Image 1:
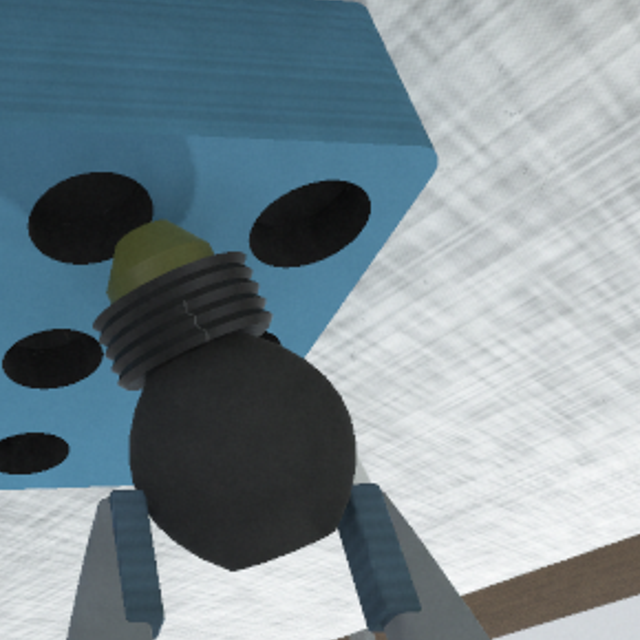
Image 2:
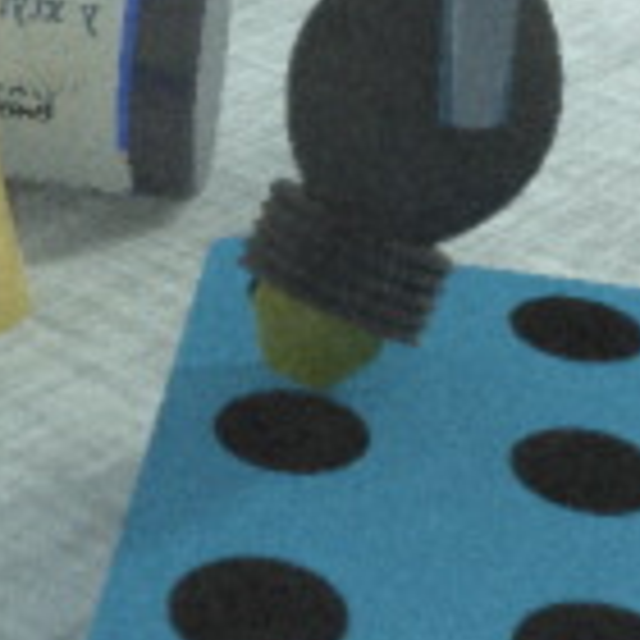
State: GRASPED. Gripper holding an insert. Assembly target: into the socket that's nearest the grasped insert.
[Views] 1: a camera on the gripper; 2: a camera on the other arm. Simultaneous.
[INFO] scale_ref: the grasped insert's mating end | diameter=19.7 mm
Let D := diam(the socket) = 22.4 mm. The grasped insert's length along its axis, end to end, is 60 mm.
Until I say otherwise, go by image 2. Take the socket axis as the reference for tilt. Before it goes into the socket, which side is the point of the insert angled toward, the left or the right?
It's angled toward the left.
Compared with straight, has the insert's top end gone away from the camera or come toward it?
Away
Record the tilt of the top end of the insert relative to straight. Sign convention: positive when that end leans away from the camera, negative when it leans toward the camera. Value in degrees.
20°
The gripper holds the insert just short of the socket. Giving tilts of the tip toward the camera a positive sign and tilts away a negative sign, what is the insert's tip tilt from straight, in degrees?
+20°
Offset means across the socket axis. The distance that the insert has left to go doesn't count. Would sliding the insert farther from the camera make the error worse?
Yes
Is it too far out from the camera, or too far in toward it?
Too far out from the camera, 8.7 mm.
